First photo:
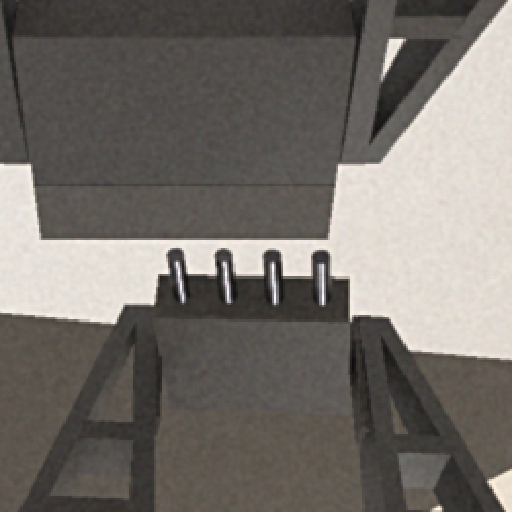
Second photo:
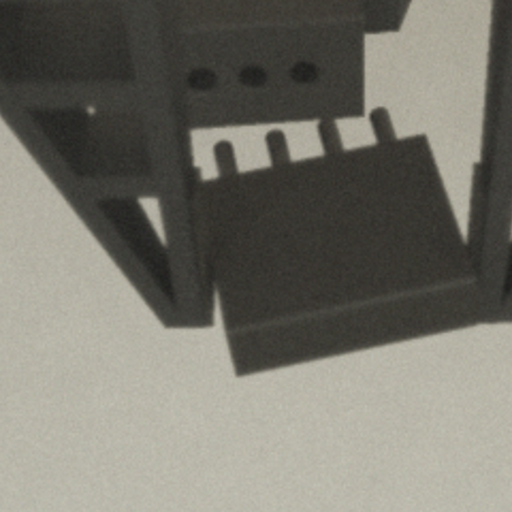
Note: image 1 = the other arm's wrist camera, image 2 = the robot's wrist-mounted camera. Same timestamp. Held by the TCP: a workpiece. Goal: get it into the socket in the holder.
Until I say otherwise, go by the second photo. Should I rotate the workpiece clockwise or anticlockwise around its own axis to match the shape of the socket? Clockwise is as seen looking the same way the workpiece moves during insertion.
Clockwise
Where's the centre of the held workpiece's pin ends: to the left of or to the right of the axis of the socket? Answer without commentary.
Right
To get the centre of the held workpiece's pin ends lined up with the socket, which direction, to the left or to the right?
Left
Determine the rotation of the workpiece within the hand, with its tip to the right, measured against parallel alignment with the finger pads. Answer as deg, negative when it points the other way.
-10
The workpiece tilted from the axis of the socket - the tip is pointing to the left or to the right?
Left
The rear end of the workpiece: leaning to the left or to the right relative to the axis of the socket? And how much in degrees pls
5° right
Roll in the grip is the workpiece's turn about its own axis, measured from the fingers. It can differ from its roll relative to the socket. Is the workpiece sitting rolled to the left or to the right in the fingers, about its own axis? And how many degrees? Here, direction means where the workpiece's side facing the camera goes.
5° left
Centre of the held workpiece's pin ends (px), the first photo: [247, 255]
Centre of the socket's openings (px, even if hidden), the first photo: [184, 194]
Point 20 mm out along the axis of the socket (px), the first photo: [184, 313]
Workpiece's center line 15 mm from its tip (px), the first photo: [255, 337]
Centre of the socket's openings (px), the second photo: [227, 80]
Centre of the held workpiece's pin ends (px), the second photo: [300, 131]
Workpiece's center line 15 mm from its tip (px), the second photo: [330, 239]
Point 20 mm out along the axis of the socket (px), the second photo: [237, 217]
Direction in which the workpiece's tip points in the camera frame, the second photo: [-0.18, -0.78, 0.60]
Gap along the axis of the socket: 9.2 mm
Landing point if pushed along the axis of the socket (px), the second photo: [293, 71]
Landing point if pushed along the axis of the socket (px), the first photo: [251, 197]
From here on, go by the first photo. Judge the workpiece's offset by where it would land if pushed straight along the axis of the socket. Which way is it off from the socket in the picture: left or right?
Right
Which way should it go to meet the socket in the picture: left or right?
Left
